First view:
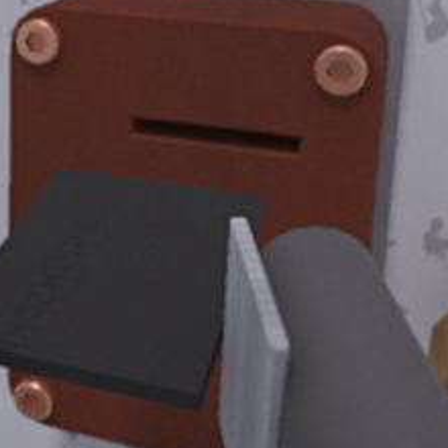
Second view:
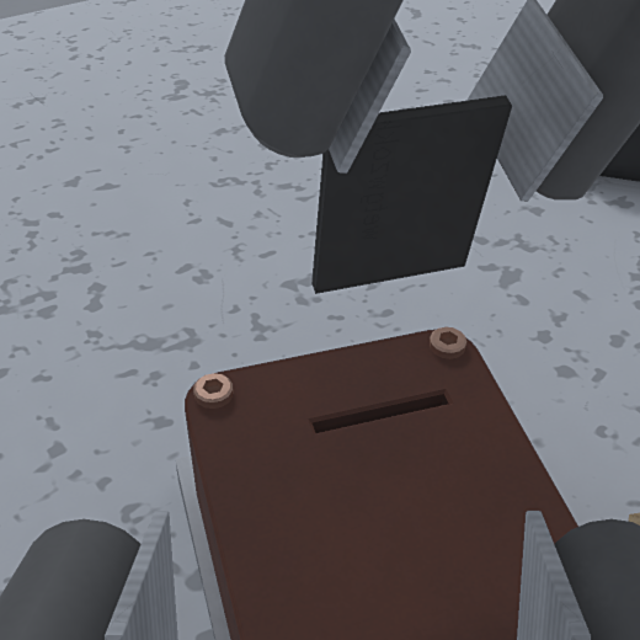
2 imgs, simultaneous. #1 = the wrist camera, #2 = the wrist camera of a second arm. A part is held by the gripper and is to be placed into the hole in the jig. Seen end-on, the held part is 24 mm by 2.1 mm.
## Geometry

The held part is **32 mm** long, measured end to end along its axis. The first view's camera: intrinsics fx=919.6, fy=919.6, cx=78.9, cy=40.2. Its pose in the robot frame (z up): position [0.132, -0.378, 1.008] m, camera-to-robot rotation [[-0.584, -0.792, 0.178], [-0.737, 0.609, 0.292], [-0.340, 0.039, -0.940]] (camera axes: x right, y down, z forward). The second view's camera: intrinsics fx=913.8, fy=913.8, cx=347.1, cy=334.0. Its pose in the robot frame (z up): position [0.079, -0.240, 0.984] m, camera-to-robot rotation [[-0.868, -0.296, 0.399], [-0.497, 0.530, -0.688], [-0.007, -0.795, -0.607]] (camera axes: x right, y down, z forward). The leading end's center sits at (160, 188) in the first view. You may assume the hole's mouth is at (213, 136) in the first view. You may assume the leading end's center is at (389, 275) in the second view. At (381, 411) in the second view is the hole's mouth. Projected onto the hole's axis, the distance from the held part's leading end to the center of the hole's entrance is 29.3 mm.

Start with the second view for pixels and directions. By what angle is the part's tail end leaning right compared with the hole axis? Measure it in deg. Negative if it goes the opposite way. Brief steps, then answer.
Leading end at (389, 275)
30 mm back along its center line: (418, 123)
If it were straight, that would be at (405, 100)
The difference has a component of 15.7 px right
At about 7.88 px/mm, that's 15.7 / 7.88 = 2.0 mm
Its tail end leans asin(2.0 / 30) = 4° that way, so its leading end points left
=> +4
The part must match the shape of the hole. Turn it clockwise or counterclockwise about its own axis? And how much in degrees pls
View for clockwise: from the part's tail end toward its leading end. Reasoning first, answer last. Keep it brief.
Across its leading end, its midline runs from (313, 289) to (462, 262)
Matched to the hole, that would run from (313, 289) to (462, 262)
So it's rolled about 0°
=> 0°
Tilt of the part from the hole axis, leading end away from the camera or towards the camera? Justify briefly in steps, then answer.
Leading end at (389, 275)
30 mm back along its center line: (418, 123)
If it were straight, that would be at (405, 100)
The difference has a component of 19.4 px towards the camera
At about 4.18 px/mm, that's 19.4 / 4.18 = 4.6 mm
Its tail end leans asin(4.6 / 30) = 9° that way, so its leading end points away from the camera
=> Away
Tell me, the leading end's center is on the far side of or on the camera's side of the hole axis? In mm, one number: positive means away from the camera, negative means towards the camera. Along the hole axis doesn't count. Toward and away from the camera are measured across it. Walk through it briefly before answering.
The second view: leading end at (389, 275), hole at (381, 411)
The first view: leading end at (160, 188), hole at (213, 136)
Let g be the gap along the axis, d the offset away from the second view's camera, and s the offset to the right in the second view
s ≈ -0.7 mm
In the second view it looks 20.6 mm out along the axis: 0.65 g + 0.76 d = 20.6
In the first view it looks 8.4 mm out along the axis: 0.35 g - 0.92 d - 0.16 s = 8.4
Solving: g = 29.2 mm, d = 2.1 mm
=> +2.1
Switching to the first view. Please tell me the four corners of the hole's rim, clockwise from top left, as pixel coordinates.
(132, 118), (299, 138), (298, 155), (131, 134)
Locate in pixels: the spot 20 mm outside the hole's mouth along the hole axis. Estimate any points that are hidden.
(178, 180)
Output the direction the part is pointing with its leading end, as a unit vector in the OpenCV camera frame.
[0.34, -0.34, 0.88]
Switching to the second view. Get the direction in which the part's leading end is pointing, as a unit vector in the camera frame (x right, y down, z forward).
[-0.09, 0.58, 0.81]
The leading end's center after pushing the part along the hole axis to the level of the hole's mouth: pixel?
(378, 402)
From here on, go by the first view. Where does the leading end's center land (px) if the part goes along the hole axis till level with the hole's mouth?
(214, 122)
